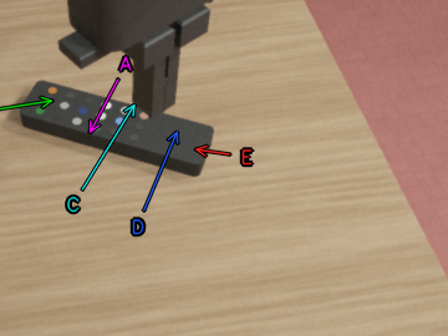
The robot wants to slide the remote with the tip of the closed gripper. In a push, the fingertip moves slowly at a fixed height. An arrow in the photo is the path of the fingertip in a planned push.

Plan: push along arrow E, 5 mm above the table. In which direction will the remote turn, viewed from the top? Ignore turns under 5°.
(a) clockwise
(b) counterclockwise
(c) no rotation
c
